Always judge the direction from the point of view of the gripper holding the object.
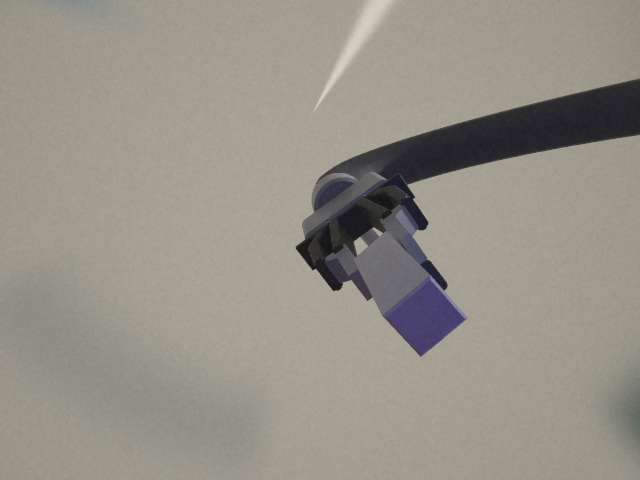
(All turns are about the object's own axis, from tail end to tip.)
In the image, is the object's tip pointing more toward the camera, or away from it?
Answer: Toward
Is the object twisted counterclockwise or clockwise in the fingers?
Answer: Clockwise
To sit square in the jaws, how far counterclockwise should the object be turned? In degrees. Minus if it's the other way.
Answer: 6
